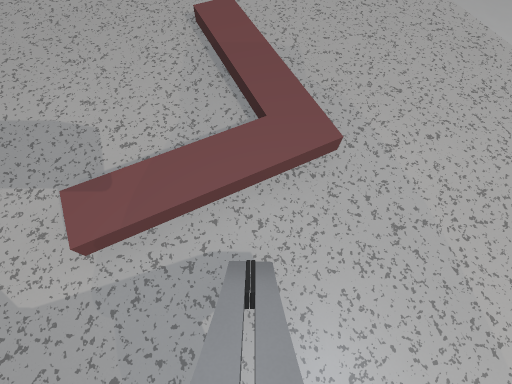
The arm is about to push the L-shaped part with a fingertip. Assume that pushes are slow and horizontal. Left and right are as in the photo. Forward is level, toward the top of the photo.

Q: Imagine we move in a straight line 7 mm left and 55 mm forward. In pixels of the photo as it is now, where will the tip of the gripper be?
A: [237, 147]

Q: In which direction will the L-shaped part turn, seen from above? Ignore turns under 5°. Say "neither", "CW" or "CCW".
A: neither

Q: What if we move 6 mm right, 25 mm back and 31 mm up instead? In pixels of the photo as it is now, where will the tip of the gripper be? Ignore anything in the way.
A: [275, 356]

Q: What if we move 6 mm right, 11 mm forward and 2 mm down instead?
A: [265, 240]
